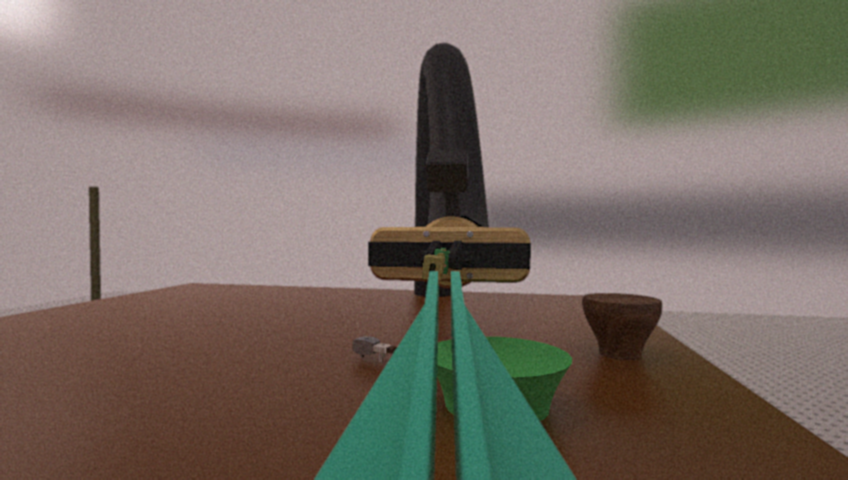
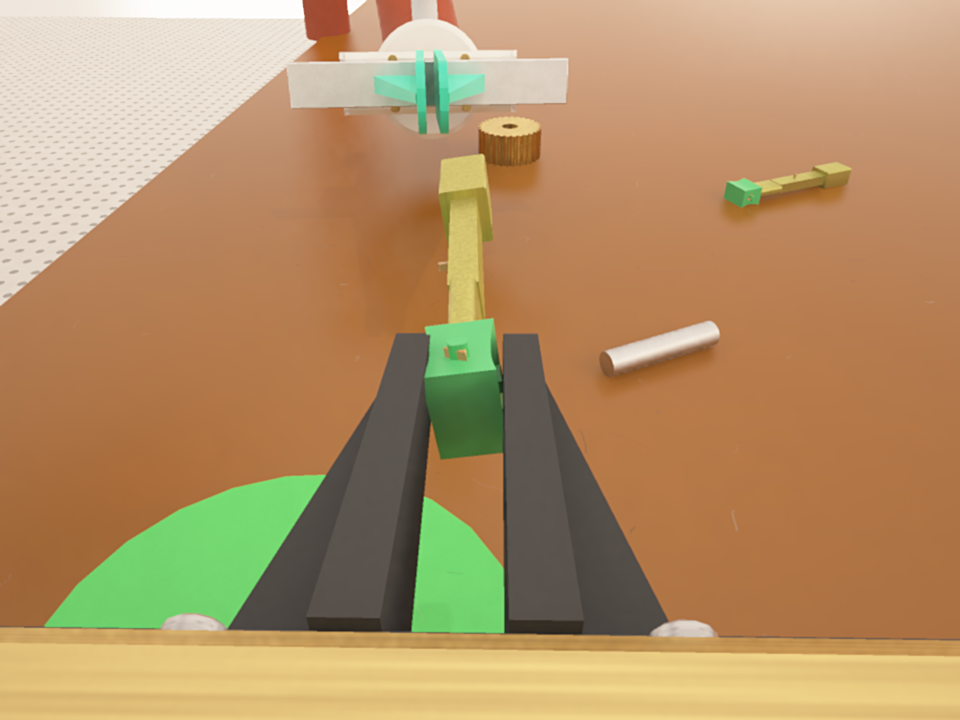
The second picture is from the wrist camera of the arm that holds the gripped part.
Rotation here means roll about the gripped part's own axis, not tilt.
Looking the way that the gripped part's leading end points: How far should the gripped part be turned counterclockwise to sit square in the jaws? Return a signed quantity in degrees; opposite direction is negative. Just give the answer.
-7
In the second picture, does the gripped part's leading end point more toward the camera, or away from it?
Away
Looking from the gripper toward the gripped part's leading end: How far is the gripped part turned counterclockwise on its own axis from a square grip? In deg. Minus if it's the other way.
7
